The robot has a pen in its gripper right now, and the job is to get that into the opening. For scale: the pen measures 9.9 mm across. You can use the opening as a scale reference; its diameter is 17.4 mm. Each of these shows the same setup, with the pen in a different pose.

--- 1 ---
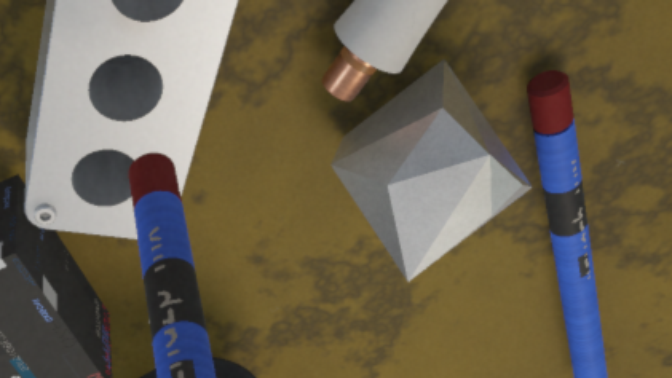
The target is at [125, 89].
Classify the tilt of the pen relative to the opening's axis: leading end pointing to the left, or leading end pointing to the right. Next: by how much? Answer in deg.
2° left
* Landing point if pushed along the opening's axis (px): [143, 86]
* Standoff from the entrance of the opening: 32 mm

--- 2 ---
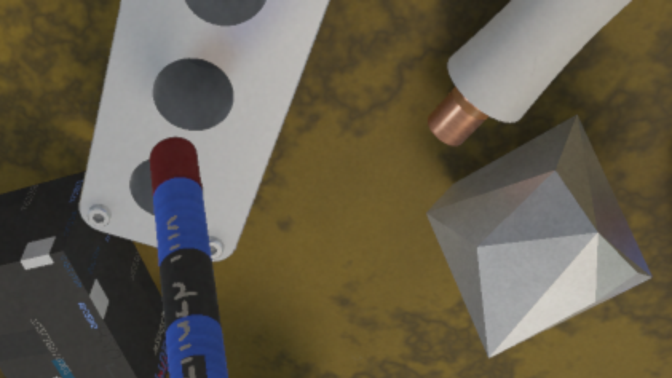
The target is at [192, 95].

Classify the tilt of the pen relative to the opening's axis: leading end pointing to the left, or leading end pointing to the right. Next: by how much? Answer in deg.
15° left
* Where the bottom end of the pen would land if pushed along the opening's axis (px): [184, 116]
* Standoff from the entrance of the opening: 14 mm

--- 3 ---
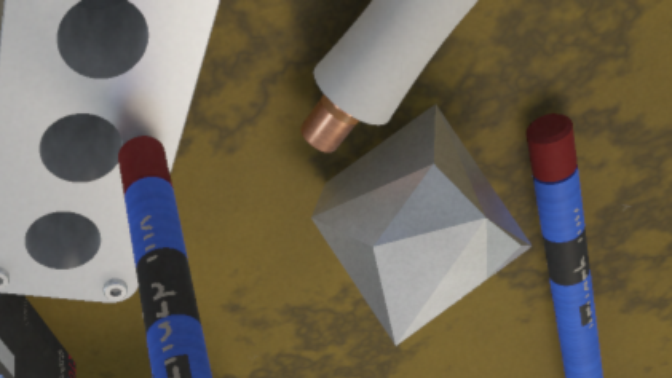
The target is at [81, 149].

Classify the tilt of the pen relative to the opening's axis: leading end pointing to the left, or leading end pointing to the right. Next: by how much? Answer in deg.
3° left
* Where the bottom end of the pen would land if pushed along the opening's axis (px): [141, 151]
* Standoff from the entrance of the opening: 0 mm

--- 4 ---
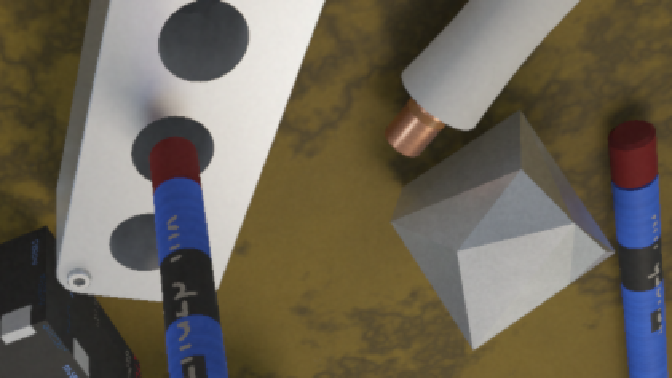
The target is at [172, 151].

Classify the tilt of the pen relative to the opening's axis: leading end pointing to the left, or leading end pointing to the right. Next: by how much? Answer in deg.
0°
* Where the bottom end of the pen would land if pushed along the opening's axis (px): [172, 151]
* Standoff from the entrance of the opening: 1 mm

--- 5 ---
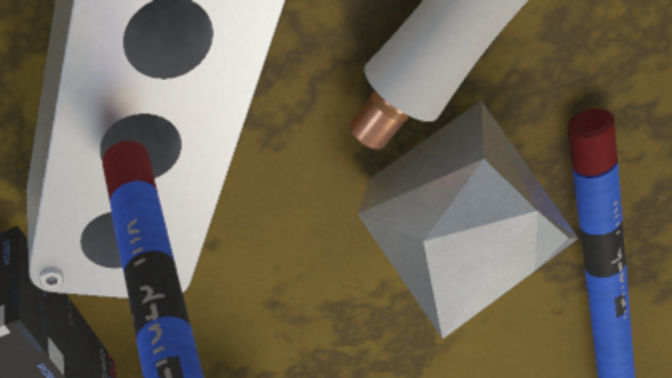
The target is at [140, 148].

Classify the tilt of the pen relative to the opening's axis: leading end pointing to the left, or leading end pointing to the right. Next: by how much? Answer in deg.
3° left
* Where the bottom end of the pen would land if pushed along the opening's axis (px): [123, 149]
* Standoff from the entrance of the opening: 3 mm
